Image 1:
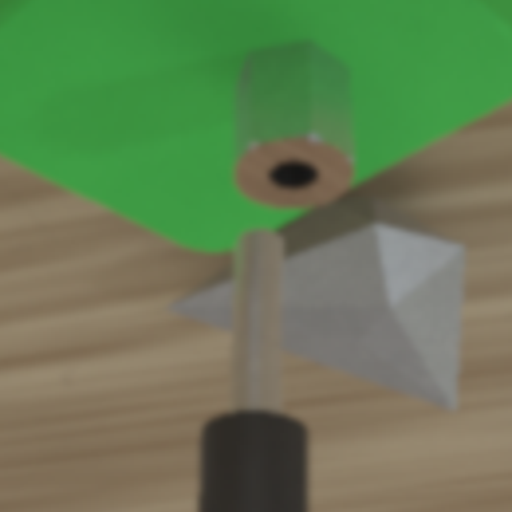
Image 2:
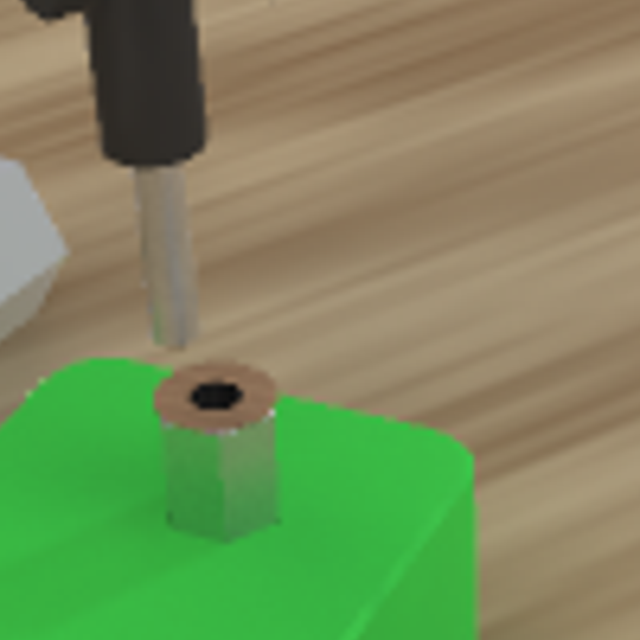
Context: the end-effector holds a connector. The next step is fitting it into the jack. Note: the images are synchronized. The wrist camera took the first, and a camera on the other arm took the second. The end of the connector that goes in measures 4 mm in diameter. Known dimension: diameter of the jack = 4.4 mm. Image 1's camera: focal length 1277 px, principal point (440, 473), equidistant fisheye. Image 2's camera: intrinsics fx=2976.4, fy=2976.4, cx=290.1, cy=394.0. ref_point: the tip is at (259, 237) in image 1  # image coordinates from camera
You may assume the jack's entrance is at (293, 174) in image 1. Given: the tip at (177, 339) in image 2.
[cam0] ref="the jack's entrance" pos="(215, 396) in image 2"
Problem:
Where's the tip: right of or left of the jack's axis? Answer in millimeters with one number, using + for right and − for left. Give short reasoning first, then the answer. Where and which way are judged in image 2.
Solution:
Tip at (177, 339), jack at (215, 396)
Gap along the axis ≈ 6.3 mm
Pushed straight in, it lands at (181, 405)
Its miss has a component of 34.1 px left
Scale that way ≈ 12.28 px/mm
Offset = 34.1 / 12.28 = 2.8 mm
=> -2.8
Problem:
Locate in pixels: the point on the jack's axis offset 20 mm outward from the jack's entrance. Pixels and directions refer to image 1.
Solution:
(299, 383)
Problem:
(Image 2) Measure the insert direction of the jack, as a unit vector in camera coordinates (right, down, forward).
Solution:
[0.04, 0.84, 0.55]
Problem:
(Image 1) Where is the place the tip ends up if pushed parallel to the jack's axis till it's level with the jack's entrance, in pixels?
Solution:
(259, 176)
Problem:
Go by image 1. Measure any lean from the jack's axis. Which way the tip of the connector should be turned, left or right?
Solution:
It should be turned to the left.
